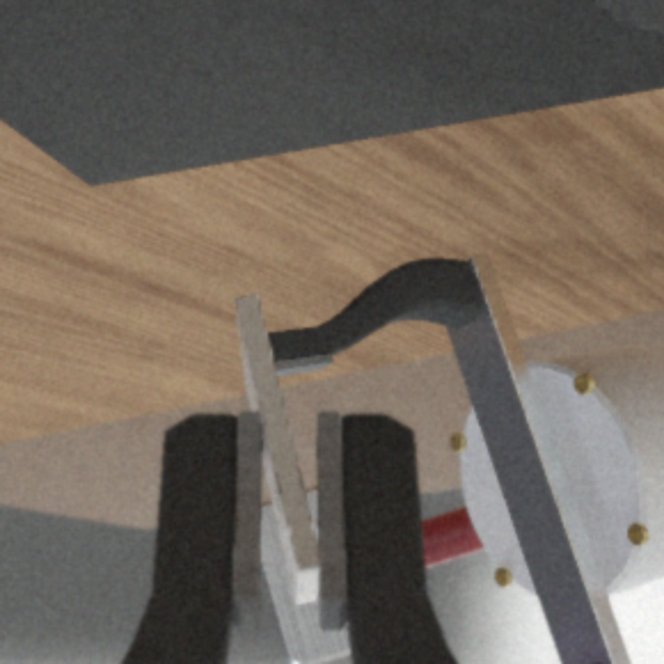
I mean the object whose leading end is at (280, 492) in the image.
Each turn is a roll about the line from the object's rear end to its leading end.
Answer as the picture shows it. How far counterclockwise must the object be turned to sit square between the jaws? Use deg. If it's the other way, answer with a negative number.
-13
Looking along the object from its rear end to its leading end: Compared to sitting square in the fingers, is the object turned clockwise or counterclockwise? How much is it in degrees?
13° counterclockwise
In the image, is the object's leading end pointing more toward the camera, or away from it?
away
